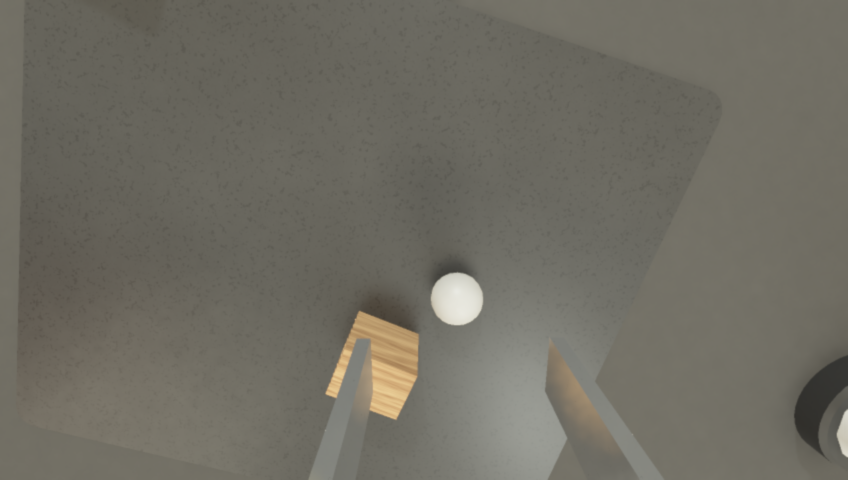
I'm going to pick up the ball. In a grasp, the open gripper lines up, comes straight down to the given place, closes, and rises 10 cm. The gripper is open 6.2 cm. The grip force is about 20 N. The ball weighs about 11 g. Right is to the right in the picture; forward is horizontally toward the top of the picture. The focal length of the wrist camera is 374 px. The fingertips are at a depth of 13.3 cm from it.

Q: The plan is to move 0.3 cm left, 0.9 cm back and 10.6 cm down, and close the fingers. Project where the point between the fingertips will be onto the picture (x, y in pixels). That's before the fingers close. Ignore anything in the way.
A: (438, 280)

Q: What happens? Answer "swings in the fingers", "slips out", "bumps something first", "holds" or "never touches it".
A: holds
